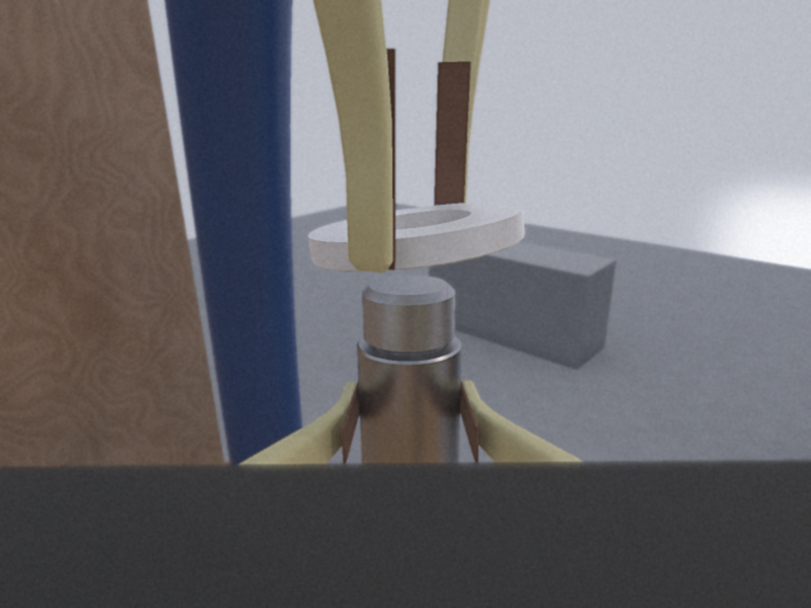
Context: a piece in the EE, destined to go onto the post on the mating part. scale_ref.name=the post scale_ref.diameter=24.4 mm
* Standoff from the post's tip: 12.0 mm

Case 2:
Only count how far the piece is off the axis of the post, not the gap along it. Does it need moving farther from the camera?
Yes.

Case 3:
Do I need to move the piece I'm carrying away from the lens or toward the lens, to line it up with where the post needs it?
I need to move it away from the lens.
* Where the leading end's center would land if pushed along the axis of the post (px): (417, 294)
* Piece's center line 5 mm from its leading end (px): (414, 224)
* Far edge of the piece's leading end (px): (416, 229)

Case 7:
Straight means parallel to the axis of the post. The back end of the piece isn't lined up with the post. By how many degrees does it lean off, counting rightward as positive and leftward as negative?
-6°

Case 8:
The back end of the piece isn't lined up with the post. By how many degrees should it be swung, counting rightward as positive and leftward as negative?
+6°
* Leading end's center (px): (417, 245)
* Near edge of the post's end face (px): (408, 295)
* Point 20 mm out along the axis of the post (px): (407, 206)

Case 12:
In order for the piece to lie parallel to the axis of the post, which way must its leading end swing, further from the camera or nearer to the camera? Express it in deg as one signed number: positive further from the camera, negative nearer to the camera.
0
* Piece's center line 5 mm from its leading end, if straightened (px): (417, 224)
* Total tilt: 6 degrees
